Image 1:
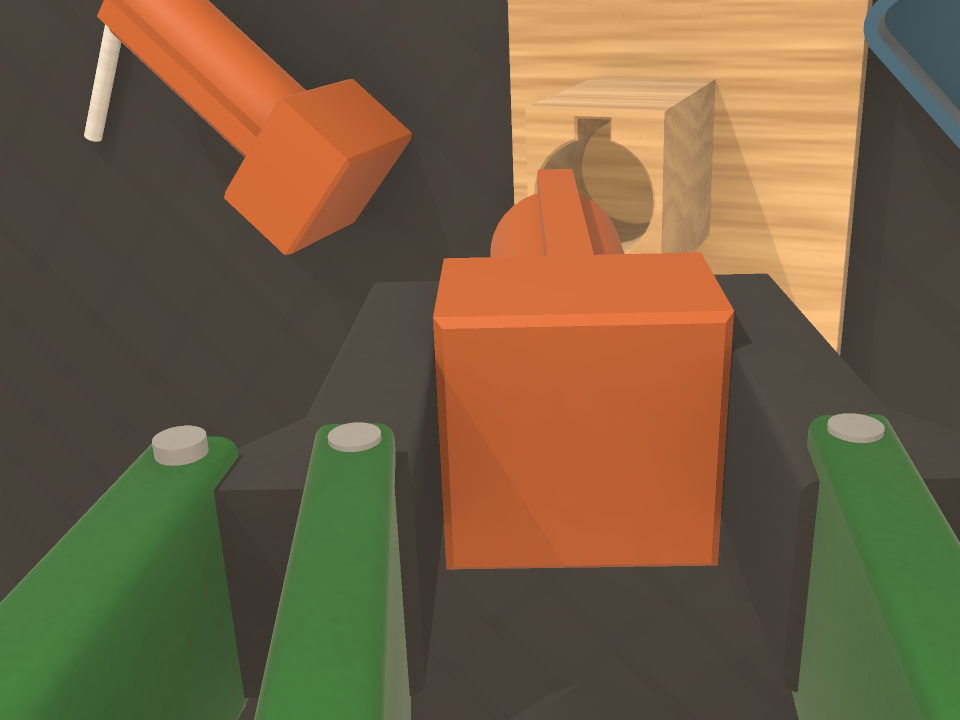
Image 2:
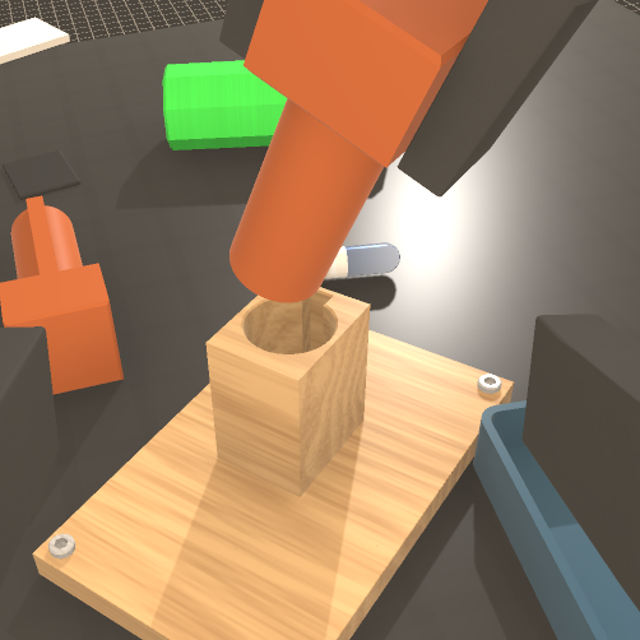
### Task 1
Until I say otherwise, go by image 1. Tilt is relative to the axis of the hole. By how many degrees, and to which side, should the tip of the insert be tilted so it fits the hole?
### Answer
23° to the right
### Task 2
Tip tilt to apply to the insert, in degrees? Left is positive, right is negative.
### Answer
-23°
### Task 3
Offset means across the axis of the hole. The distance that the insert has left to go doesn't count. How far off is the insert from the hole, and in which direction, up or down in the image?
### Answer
4.7 mm down
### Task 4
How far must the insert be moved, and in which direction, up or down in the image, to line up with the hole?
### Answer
4.7 mm up
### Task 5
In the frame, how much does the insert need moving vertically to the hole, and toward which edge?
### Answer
4.7 mm, toward the top edge
